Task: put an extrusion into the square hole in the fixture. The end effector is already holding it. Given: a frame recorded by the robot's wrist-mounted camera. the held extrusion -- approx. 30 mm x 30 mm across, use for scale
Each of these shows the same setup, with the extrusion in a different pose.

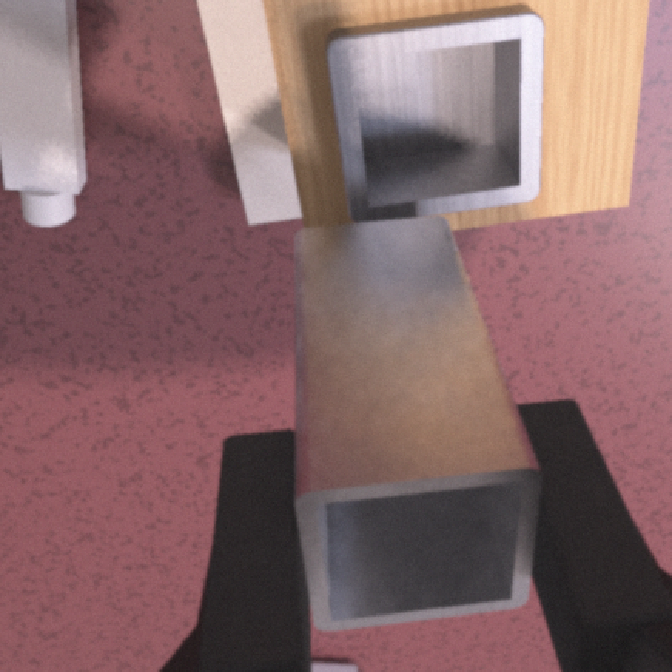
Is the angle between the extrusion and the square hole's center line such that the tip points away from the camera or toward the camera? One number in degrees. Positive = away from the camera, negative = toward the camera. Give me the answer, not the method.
0
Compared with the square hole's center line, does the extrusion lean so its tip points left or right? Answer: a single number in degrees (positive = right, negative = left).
0

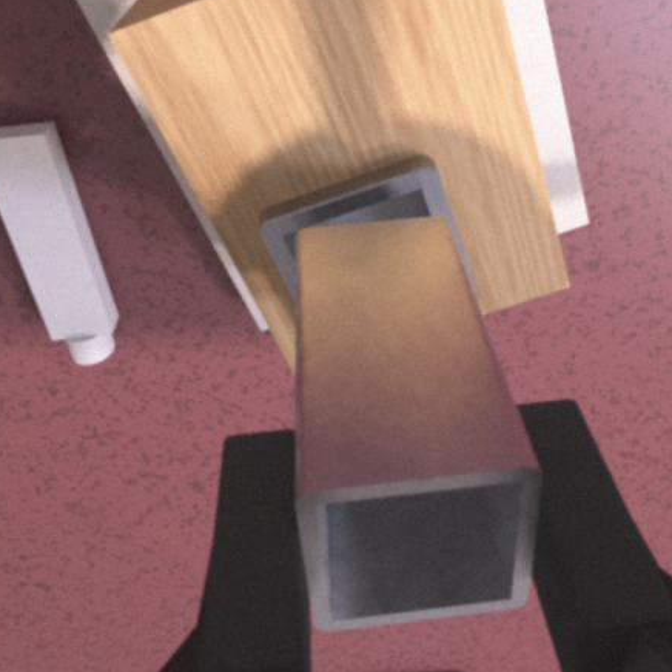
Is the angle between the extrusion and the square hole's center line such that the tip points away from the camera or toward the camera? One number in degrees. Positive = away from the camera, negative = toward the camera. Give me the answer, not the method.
0
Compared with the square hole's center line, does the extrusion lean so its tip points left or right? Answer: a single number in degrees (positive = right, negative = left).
0

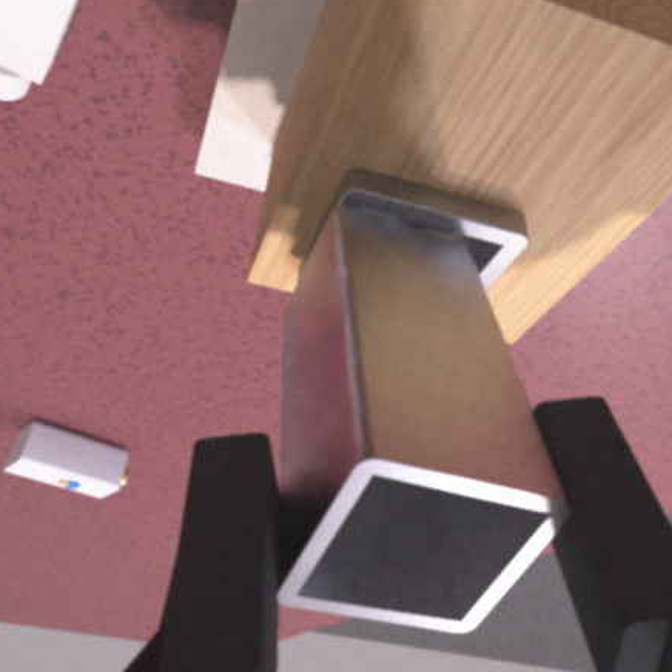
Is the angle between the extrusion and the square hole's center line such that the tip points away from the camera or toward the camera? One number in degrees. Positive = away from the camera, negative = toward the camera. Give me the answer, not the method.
18
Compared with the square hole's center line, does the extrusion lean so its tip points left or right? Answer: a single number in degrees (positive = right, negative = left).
-8

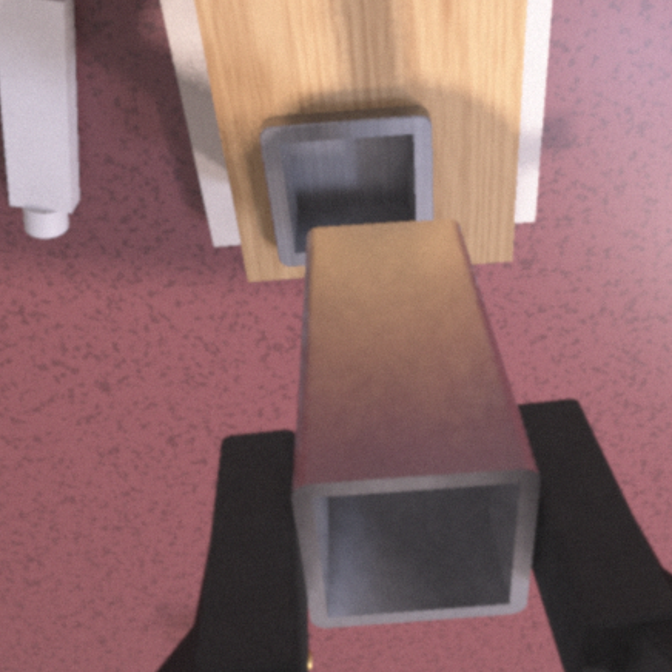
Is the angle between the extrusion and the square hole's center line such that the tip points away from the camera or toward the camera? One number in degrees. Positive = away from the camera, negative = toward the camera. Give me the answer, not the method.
2

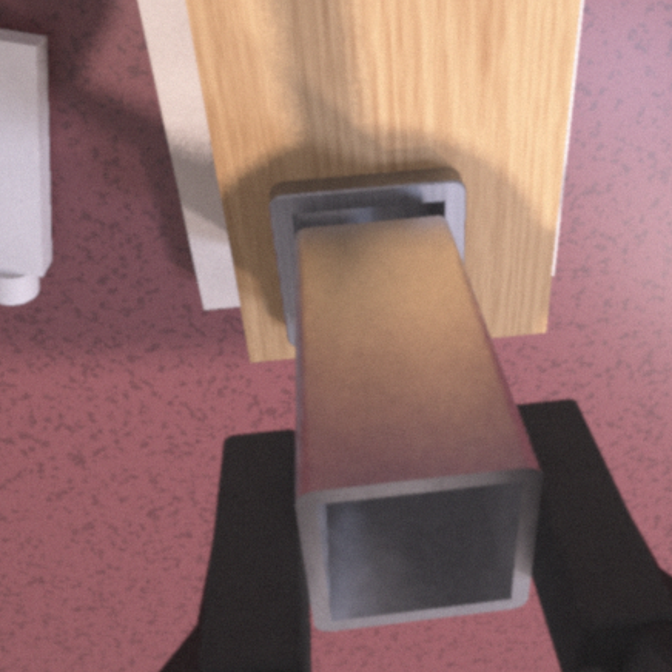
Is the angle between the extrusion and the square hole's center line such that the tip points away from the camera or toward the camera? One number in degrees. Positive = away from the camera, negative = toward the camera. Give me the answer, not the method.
0
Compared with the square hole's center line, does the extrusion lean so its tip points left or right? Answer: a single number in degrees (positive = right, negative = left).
0
